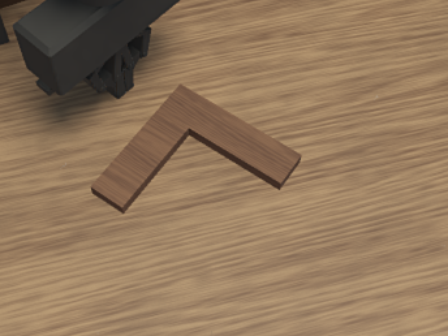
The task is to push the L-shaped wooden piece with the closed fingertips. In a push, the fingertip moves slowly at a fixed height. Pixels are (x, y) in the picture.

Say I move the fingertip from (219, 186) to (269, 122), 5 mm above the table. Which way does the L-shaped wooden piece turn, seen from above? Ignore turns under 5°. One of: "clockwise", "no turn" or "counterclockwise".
counterclockwise

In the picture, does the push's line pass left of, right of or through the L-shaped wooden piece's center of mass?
Right of it

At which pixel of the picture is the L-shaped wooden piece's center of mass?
(192, 145)

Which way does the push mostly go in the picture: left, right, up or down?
up
